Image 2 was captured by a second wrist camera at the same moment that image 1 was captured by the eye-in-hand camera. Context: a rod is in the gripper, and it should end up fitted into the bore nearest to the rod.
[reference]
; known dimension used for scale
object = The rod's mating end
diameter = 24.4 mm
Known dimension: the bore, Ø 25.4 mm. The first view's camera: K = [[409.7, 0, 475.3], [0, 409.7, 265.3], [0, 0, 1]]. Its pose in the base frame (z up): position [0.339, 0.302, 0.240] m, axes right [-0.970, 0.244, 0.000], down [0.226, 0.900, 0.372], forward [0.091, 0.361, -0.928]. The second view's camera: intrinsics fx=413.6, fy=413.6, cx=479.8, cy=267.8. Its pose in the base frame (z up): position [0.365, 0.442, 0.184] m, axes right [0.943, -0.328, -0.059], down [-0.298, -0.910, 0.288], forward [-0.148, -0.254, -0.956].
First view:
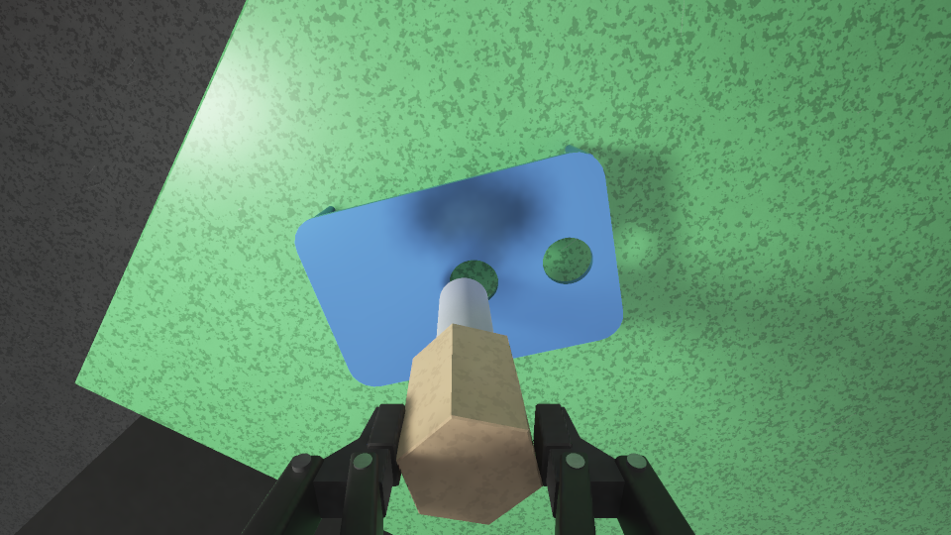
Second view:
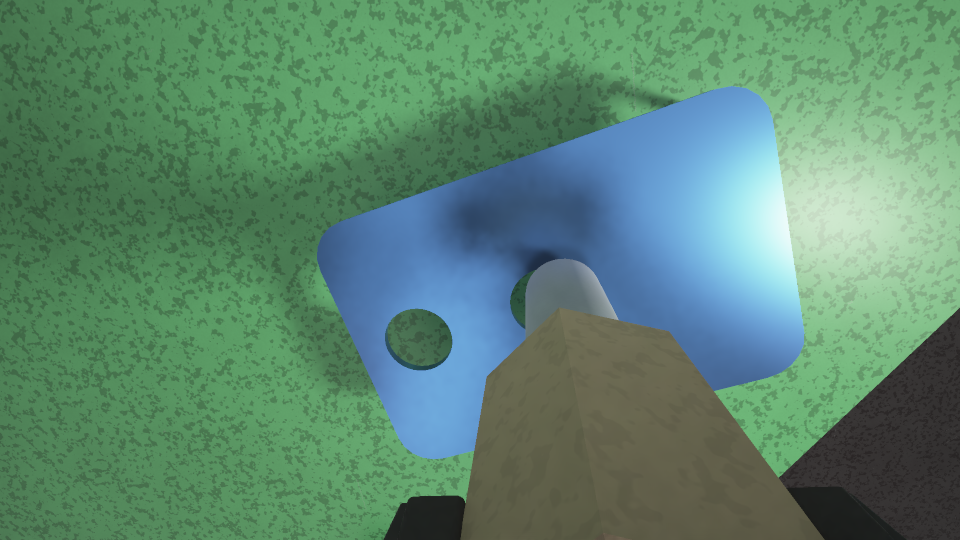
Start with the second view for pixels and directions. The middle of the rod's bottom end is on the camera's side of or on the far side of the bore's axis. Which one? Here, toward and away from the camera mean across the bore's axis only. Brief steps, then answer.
The second view: tip at (562,294), bore at (545,302)
The first view: tip at (463,300), bore at (473,282)
Let g be the gap along the axis, d the offset away from the second view's camera, and s the offset to the right in the second view
s ≈ 6.3 mm
In the second view it looks -1.4 mm out along the axis: 0.38 g + 0.93 d - 0.05 s = -1.4
In the first view it looks 8.8 mm out along the axis: 0.41 g - 0.88 d + 0.23 s = 8.8
Solving: g = 8.2 mm, d = -4.5 mm
So: Camera's side
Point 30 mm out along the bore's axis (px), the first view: (473,310)
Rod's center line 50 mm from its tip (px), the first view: (466,357)
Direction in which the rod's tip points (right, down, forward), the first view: [-0.05, -0.37, 0.93]
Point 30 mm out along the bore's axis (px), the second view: (555,341)
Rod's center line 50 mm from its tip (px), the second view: (582,376)
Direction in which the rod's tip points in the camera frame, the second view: [0.10, -0.30, 0.95]
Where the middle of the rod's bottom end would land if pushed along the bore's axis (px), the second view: (559,286)
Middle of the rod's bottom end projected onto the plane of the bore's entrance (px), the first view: (464,293)
